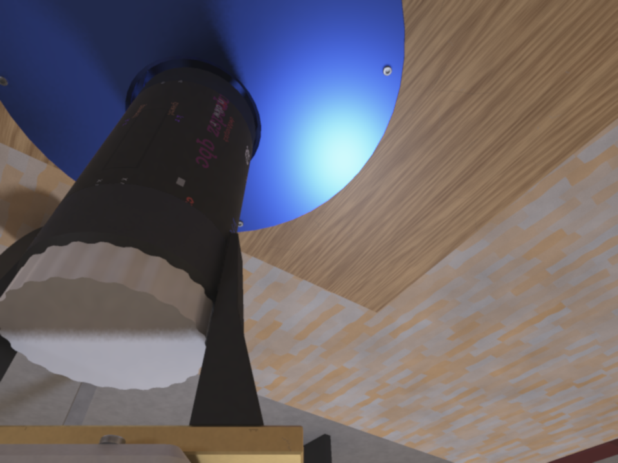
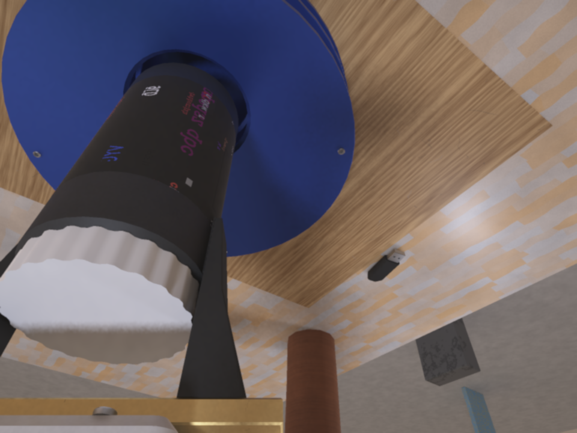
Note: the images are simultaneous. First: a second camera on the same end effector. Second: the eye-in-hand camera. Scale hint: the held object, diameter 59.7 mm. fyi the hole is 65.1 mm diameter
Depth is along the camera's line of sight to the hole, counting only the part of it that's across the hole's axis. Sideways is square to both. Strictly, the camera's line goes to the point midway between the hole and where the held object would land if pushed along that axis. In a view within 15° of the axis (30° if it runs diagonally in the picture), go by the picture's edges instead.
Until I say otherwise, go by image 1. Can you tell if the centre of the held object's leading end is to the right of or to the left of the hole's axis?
right
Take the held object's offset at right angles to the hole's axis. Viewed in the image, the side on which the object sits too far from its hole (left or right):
Right
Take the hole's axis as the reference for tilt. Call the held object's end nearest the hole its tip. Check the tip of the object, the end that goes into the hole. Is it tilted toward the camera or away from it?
Toward the camera
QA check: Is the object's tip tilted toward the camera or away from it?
The tip is tilted 2.1° toward the camera.
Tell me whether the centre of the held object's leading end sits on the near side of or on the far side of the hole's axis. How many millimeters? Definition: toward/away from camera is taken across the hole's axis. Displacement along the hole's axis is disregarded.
1.9 mm to the near side
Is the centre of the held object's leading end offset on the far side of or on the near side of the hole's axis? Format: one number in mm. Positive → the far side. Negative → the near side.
-1.9
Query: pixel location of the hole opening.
[194, 125]
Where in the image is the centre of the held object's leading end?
[197, 124]
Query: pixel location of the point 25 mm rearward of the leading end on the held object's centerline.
[187, 150]
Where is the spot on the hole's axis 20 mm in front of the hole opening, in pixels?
[186, 143]
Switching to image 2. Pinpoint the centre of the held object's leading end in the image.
[184, 116]
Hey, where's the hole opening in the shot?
[188, 113]
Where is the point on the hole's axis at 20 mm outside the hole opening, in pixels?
[180, 133]
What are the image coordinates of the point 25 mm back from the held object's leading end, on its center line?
[174, 140]
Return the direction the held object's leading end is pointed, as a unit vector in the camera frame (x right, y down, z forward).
[0.00, -0.68, 0.73]
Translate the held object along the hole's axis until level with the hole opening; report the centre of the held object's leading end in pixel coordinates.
[184, 115]
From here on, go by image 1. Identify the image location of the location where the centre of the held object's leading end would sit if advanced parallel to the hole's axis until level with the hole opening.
[198, 123]
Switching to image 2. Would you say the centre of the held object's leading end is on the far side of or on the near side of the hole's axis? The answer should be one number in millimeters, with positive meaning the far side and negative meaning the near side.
1.8
